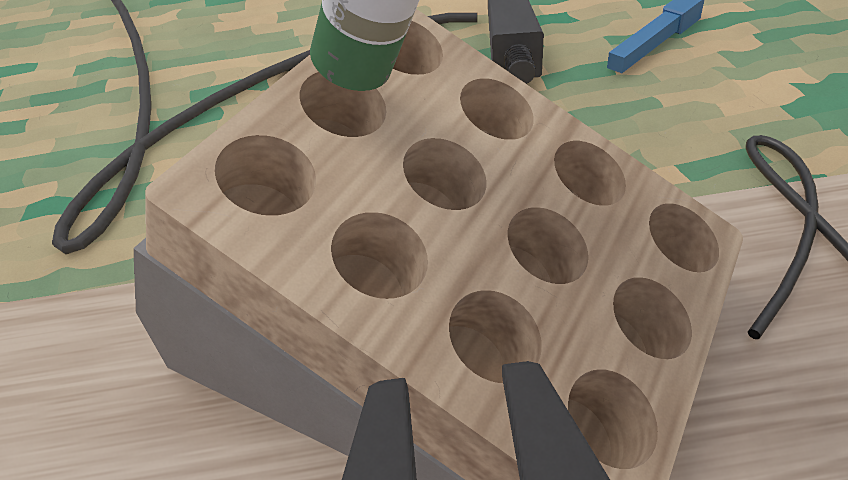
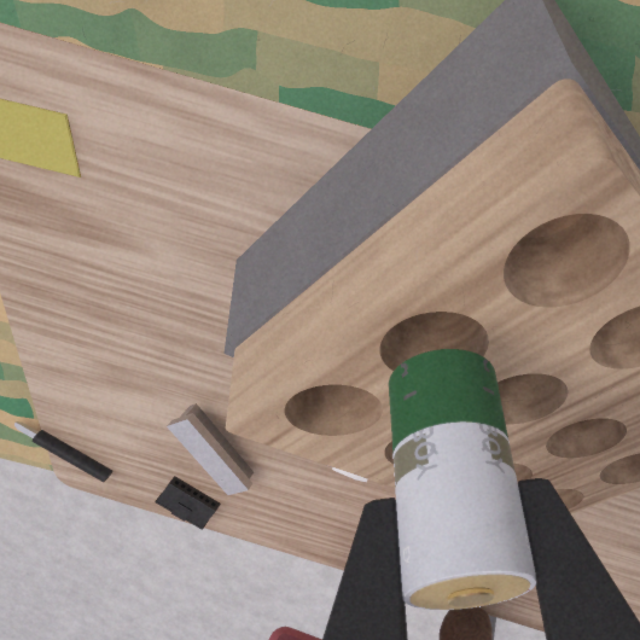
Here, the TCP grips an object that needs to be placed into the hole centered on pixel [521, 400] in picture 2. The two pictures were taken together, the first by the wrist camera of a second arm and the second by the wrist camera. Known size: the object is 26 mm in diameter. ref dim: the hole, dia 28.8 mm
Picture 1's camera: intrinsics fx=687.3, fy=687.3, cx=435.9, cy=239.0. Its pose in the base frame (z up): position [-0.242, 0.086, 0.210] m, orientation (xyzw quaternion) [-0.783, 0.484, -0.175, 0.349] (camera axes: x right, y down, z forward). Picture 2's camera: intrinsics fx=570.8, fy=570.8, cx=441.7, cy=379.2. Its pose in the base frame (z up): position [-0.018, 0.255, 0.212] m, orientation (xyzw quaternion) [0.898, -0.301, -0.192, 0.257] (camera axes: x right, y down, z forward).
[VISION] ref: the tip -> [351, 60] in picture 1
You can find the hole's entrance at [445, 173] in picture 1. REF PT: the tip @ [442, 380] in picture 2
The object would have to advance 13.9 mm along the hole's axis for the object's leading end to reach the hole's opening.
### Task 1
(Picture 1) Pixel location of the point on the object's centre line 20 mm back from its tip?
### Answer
[366, 10]

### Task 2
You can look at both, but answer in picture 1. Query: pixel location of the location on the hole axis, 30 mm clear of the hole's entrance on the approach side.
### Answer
[480, 111]

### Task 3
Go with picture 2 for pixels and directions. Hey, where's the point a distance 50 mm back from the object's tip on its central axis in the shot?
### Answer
[470, 593]

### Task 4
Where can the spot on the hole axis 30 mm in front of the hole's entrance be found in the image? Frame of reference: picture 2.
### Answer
[541, 490]

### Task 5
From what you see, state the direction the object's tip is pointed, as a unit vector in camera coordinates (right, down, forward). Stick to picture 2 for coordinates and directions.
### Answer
[-0.11, -0.82, 0.56]

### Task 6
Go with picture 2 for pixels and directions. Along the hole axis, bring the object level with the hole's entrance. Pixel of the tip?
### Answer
[436, 336]

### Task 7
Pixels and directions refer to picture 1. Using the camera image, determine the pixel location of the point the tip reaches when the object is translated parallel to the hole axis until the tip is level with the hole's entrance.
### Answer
[341, 91]

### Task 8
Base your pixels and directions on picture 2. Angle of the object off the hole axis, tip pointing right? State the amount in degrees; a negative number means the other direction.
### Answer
0

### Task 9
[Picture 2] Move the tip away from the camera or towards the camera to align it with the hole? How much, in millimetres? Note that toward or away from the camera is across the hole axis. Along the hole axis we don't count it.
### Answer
away, 39 mm
